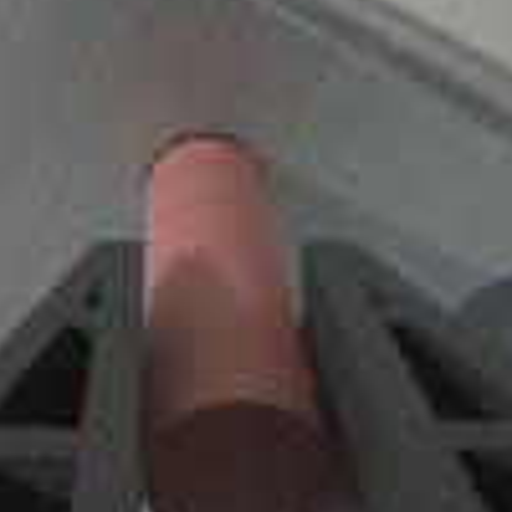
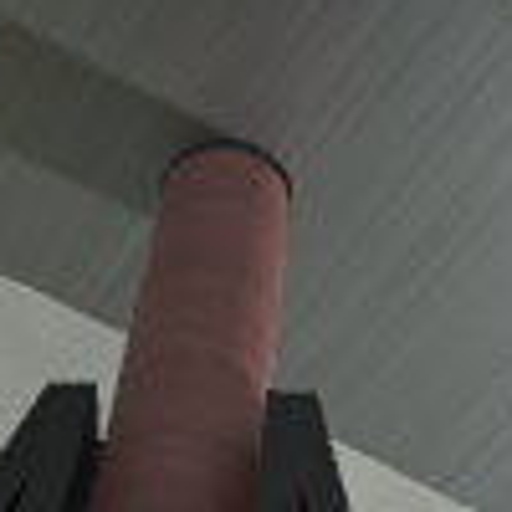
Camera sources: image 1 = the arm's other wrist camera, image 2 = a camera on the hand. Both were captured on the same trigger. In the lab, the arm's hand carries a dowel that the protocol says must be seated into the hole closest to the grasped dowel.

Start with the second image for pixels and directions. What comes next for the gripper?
It's lined up and straight, so slide it straight in.
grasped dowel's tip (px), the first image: [205, 194]
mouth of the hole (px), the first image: [204, 191]
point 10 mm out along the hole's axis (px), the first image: [208, 221]
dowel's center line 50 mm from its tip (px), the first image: [228, 403]
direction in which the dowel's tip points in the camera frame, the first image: [0.00, -0.18, 0.98]
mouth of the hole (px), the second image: [226, 196]
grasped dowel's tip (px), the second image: [225, 204]
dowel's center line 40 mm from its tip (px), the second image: [181, 466]
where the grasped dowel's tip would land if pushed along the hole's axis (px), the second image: [226, 197]
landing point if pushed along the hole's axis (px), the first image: [204, 190]
